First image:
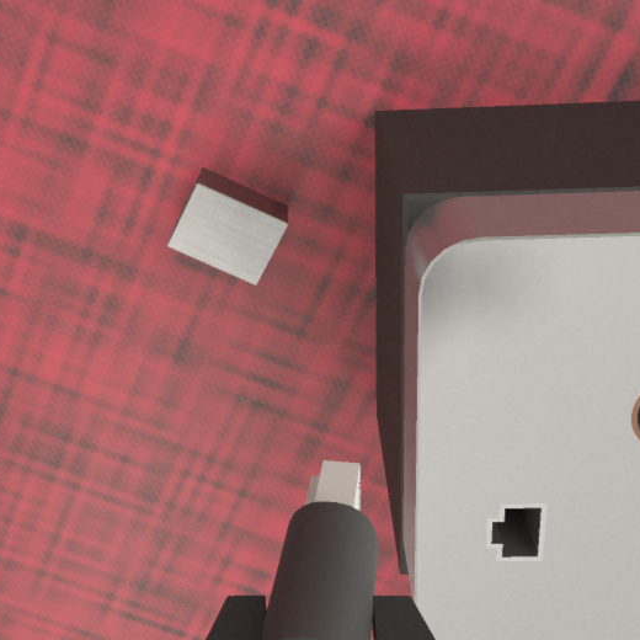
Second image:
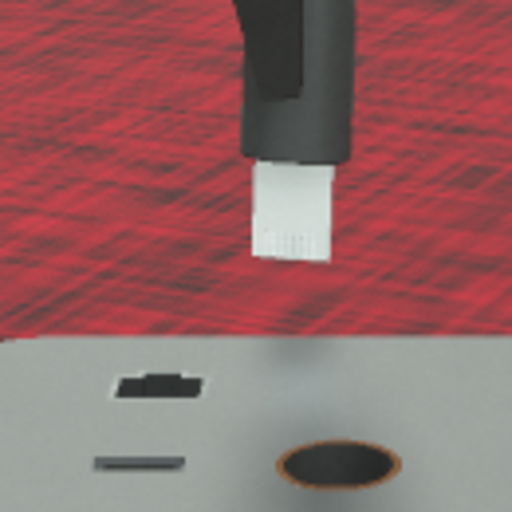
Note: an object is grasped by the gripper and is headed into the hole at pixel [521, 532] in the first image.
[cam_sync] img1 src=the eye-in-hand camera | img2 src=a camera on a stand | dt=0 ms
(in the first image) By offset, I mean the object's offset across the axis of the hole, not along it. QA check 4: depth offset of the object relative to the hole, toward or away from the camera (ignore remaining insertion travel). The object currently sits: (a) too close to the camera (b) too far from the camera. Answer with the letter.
a

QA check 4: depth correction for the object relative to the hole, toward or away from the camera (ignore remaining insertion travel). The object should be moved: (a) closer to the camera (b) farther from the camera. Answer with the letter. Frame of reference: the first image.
b

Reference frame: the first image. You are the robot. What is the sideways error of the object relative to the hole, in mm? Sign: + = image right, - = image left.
-30.9 mm

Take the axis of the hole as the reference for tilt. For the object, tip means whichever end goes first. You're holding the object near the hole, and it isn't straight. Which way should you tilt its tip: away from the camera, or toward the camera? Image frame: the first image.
toward

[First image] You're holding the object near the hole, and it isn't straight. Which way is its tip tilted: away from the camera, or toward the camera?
away

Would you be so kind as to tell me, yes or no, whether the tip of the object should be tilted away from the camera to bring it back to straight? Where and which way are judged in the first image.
No

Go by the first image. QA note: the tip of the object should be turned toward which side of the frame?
Left

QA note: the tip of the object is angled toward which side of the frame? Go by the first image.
Right
